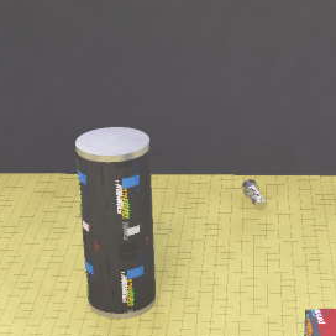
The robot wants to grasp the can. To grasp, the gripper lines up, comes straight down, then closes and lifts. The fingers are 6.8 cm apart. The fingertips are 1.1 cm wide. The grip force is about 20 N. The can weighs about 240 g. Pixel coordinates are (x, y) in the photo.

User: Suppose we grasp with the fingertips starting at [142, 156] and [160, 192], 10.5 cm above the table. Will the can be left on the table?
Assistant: Yes
